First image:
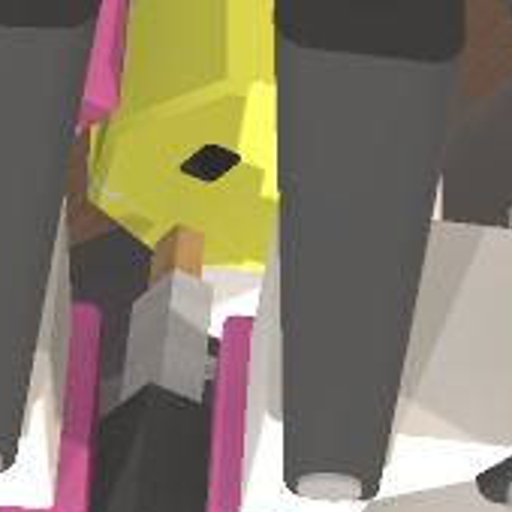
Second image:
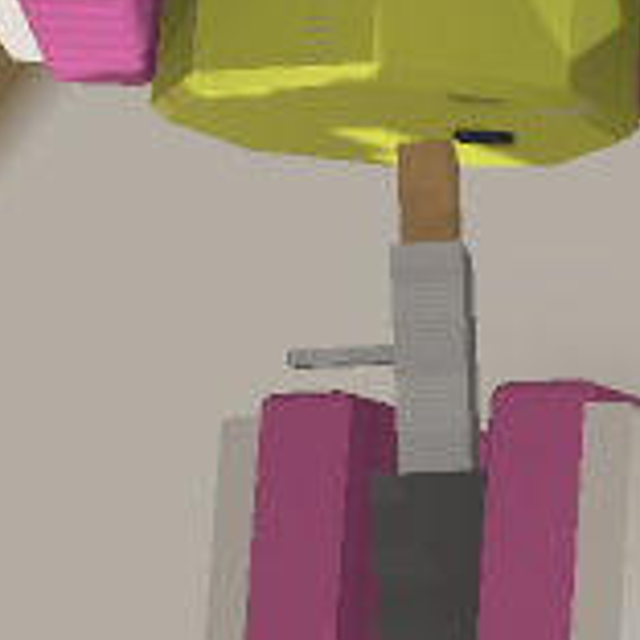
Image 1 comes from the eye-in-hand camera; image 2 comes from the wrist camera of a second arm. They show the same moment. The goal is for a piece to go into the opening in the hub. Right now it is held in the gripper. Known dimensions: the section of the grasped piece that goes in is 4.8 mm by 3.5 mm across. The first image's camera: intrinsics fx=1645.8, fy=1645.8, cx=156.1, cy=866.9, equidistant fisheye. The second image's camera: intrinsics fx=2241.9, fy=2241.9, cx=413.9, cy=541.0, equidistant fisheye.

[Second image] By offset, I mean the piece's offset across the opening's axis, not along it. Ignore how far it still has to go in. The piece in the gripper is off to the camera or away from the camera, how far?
To the camera, 9.1 mm.
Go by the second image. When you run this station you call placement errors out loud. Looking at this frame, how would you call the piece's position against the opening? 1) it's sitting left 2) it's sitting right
1
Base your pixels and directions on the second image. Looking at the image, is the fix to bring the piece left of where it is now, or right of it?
The fix is to bring it right.
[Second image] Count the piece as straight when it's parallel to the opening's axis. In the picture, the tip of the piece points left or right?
left
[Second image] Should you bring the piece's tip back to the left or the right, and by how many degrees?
The right, 6°
